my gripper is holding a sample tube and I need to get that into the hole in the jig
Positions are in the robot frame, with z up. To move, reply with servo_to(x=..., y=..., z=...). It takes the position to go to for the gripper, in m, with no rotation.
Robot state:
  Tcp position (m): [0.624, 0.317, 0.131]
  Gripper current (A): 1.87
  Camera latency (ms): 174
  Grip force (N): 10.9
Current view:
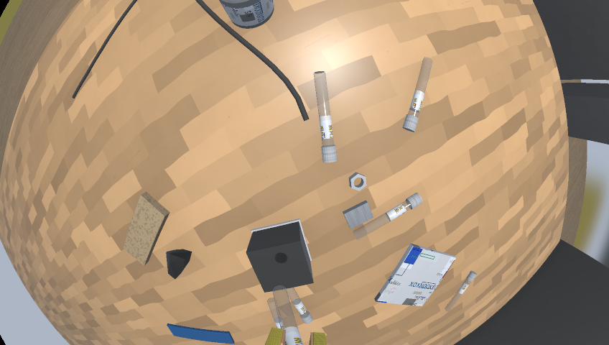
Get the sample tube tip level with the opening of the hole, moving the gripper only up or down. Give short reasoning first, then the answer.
Now at [0.624, 0.317, 0.131]
Move by [0.000, 0.000, -0.034]
x: 0.624 + 0.000 = 0.624
y: 0.317 + 0.000 = 0.317
z: 0.131 - 0.034 = 0.097
Final answer: servo_to(x=0.624, y=0.317, z=0.097)

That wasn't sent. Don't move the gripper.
servo_to(x=0.624, y=0.317, z=0.131)
